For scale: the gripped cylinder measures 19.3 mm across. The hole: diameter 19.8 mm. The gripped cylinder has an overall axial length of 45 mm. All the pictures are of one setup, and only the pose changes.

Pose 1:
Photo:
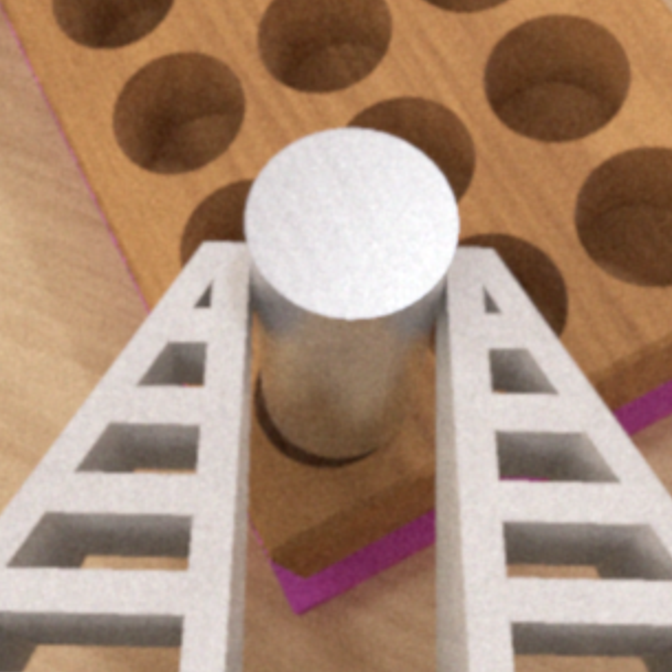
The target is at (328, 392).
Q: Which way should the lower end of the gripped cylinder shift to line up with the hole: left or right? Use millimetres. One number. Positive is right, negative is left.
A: -1.7
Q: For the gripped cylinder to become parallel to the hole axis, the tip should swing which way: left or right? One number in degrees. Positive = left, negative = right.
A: -10
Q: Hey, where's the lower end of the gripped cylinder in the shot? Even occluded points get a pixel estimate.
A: (338, 384)

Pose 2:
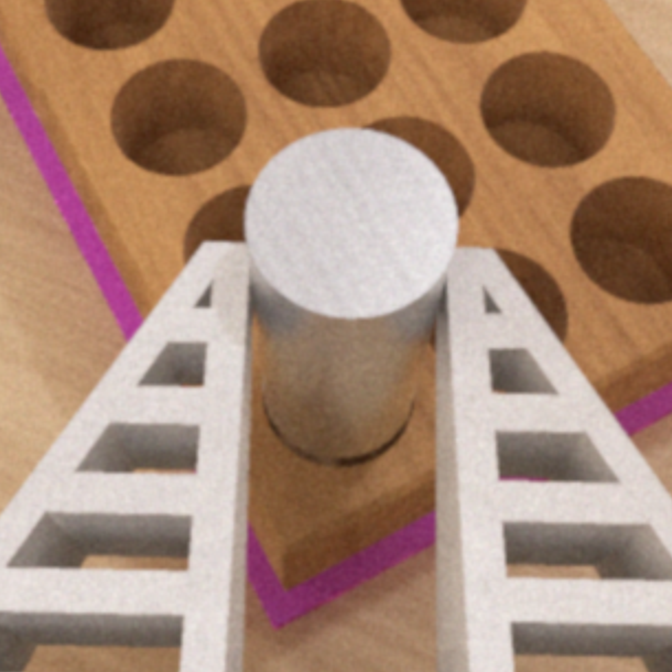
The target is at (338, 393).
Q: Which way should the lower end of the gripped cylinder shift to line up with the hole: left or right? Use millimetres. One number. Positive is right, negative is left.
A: +0.1
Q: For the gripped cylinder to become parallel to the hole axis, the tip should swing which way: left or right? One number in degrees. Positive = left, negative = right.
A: 0
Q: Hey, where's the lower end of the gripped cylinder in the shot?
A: (338, 384)

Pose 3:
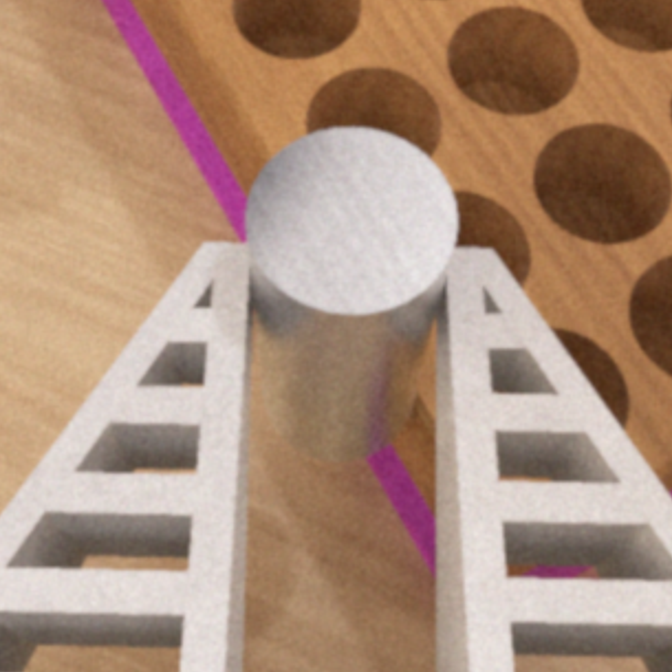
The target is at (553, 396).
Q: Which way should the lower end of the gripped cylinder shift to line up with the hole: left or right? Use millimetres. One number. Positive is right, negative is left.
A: +26.5
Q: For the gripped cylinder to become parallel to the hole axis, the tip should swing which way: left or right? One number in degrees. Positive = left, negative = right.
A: 0
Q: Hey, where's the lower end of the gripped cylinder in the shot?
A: (338, 388)

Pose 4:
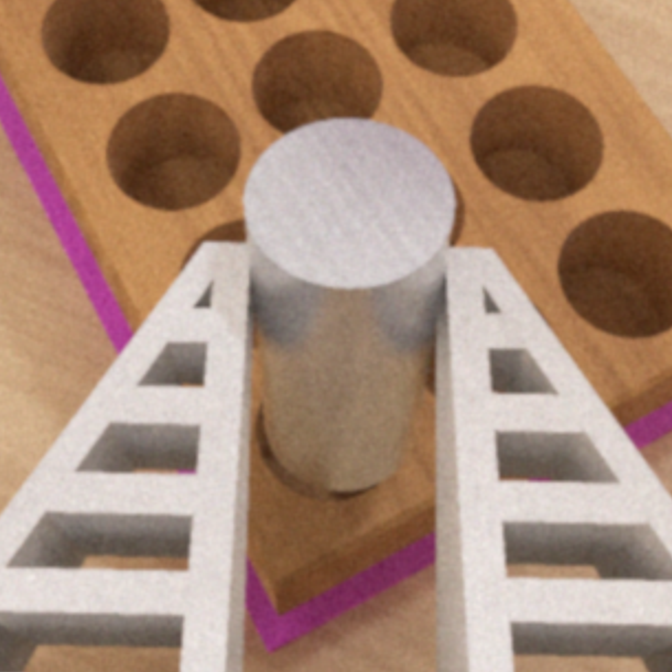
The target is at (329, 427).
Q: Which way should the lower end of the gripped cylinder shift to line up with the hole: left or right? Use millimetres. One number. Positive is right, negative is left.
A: -1.4
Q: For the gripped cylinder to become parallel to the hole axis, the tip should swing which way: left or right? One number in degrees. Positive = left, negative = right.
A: +1
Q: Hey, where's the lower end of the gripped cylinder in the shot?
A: (341, 419)

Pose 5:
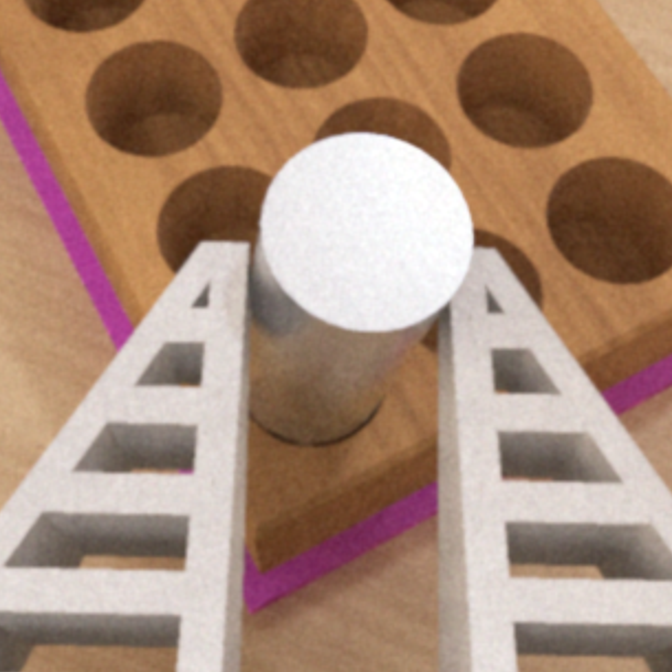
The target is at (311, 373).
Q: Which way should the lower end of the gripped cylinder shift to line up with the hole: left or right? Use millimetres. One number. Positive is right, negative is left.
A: +0.1
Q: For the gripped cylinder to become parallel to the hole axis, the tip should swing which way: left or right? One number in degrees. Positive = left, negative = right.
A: -6
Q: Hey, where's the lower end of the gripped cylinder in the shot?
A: (311, 368)

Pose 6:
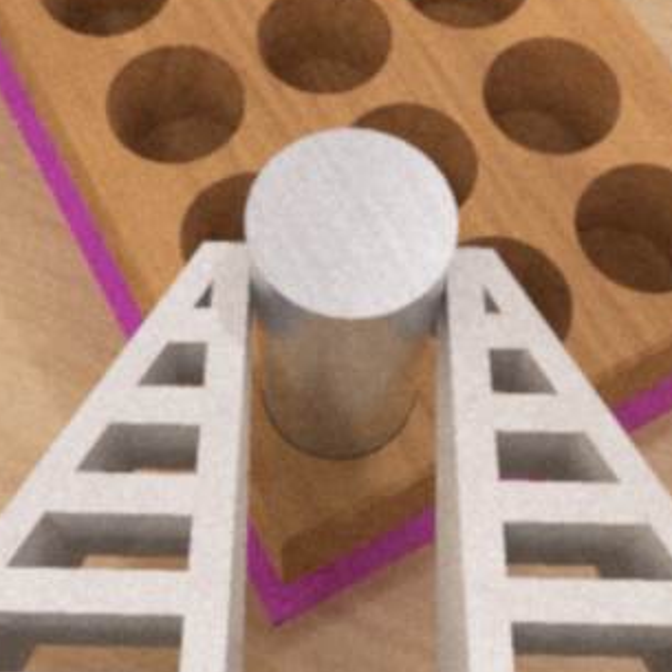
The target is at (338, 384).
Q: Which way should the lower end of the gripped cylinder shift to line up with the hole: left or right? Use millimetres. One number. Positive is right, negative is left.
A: 0.0
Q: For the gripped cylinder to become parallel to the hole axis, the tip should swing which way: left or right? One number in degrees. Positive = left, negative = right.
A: 0
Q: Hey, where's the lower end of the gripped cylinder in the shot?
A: (338, 384)

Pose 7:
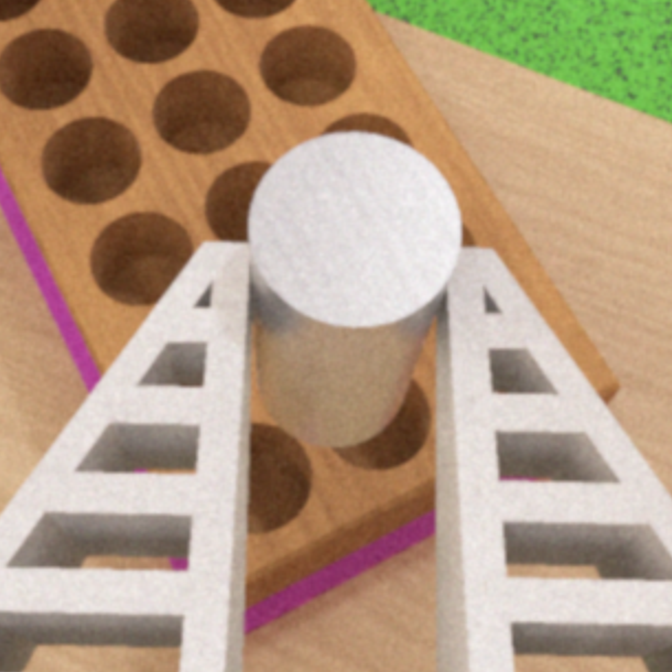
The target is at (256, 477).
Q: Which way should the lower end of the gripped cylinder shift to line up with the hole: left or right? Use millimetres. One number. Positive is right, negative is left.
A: -12.0
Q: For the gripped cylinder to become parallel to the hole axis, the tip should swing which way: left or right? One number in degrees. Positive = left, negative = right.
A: -2
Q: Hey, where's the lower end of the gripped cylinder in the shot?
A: (331, 373)
